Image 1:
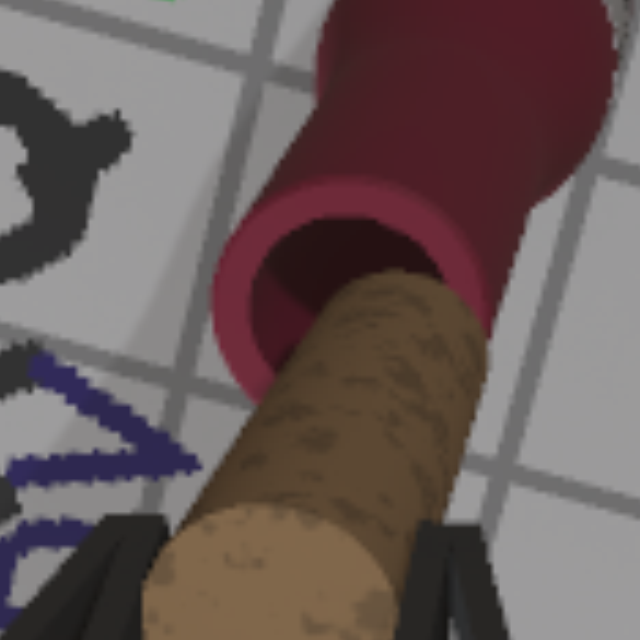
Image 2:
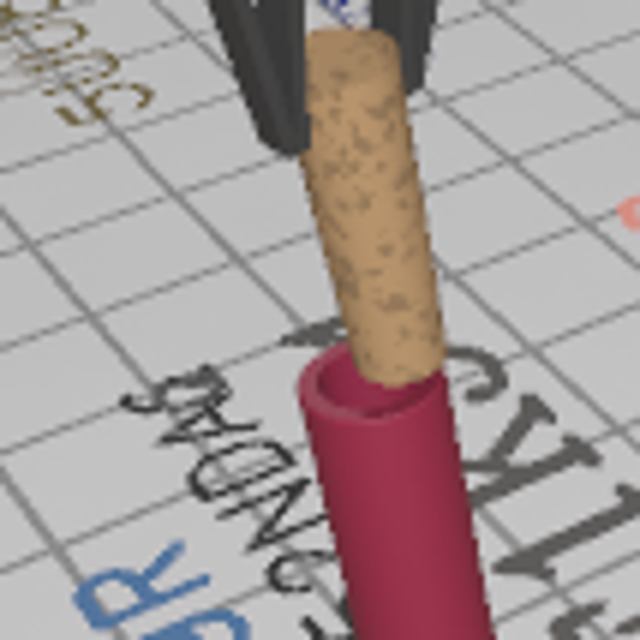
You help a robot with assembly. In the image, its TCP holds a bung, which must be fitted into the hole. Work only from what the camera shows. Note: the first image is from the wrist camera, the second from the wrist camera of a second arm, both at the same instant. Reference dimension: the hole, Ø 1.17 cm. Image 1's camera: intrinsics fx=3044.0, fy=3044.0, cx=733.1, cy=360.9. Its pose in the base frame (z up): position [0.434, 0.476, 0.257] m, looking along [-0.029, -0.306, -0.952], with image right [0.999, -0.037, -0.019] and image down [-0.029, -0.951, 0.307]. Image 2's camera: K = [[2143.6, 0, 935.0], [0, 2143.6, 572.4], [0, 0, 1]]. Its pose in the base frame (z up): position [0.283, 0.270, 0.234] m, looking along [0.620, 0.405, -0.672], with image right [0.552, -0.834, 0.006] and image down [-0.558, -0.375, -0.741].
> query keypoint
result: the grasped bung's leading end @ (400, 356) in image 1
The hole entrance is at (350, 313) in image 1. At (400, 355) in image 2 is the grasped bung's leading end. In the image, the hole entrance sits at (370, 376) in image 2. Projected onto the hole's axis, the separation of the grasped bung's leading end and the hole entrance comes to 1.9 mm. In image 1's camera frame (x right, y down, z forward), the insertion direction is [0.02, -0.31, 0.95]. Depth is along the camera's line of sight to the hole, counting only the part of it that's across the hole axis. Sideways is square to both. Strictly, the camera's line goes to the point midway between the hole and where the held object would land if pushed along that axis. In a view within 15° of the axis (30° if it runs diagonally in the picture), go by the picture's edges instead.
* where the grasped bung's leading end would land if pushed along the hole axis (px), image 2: (403, 369)
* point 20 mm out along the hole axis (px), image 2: (337, 222)
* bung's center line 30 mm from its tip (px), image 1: (300, 564)

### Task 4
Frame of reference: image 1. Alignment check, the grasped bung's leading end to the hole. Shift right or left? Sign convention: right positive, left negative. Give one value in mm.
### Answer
-3.6

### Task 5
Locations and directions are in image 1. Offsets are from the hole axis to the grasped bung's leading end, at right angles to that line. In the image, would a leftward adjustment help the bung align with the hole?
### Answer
Yes
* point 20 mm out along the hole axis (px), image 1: (295, 427)
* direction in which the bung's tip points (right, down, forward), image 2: [-0.01, 0.71, 0.70]
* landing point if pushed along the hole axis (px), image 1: (404, 346)

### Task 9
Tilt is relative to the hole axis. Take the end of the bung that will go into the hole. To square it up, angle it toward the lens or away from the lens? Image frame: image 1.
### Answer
Away from the lens
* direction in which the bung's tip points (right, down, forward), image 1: [0.05, -0.33, 0.94]
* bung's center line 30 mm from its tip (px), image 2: (349, 121)
